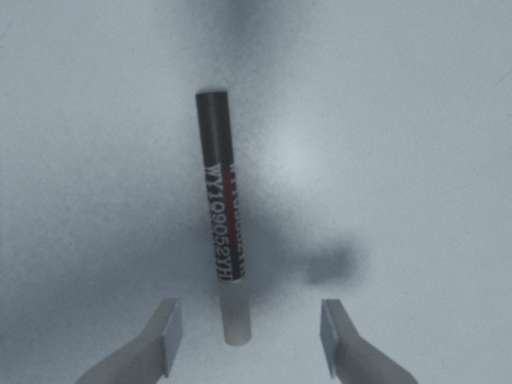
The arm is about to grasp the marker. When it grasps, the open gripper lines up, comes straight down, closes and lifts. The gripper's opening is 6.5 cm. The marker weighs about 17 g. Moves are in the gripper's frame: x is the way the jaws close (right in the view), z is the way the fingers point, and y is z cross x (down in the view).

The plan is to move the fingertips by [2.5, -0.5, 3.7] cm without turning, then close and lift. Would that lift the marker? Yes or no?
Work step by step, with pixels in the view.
Open fingertips: [240, 269] and [353, 269]
Their height above the table: 0.4 cm
Way in: a finger hits the marker at [231, 294].
Answer: No
